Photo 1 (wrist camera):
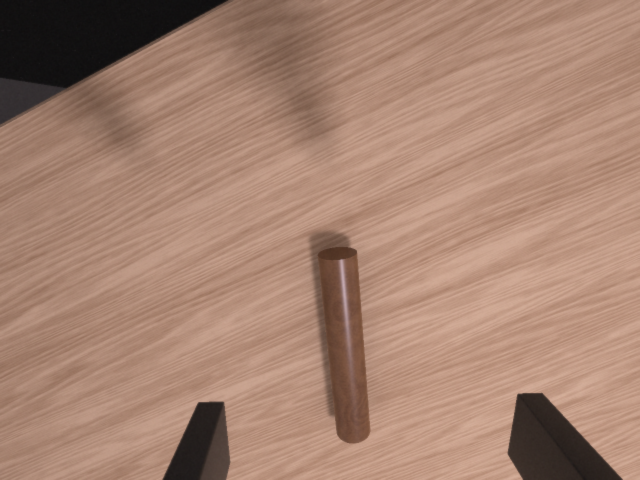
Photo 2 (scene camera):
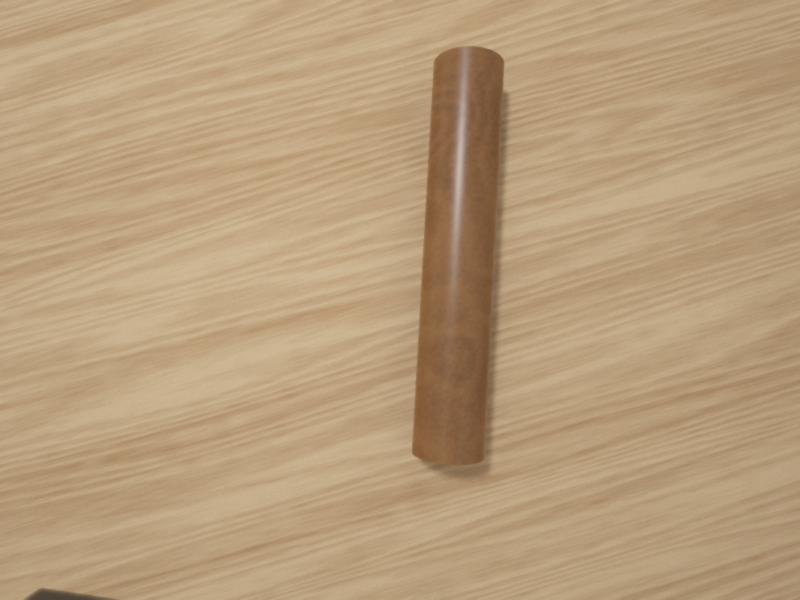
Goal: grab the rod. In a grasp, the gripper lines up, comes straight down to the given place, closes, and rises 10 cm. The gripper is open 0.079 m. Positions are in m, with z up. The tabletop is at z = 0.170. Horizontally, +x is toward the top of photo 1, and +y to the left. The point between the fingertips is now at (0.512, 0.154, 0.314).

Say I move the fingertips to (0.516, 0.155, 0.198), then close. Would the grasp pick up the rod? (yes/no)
no

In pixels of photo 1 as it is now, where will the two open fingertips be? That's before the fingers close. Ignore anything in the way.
(266, 268) and (405, 266)
